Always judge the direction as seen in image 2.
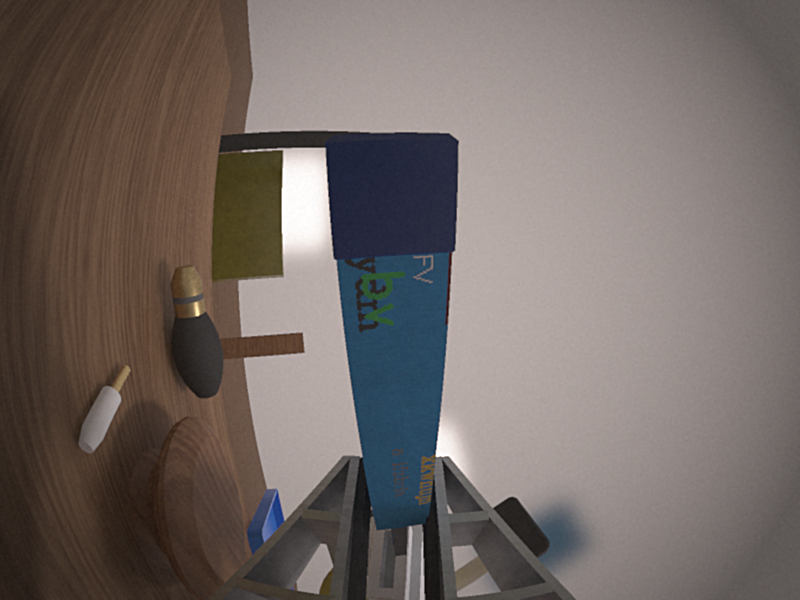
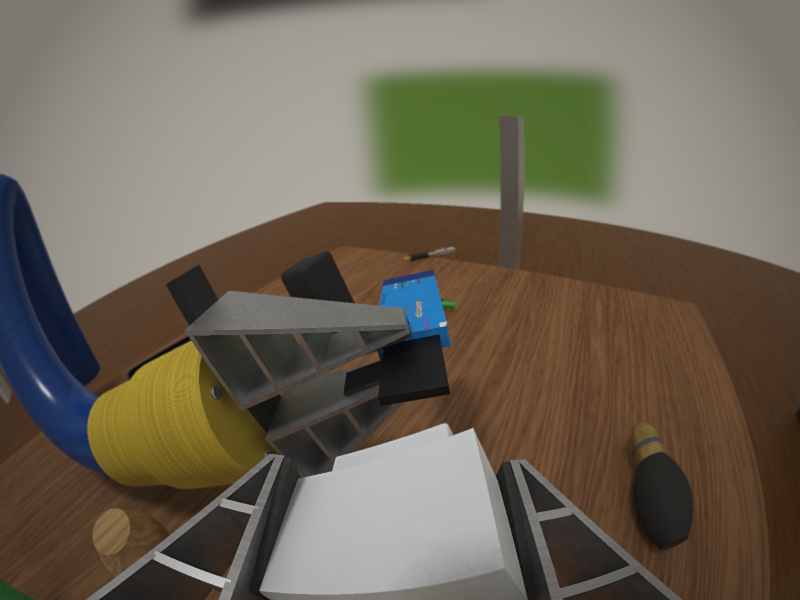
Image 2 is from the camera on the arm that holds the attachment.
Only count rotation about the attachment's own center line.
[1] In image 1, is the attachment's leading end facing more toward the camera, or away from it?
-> toward
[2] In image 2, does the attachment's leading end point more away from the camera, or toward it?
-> away
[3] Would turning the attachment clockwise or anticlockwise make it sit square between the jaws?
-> clockwise
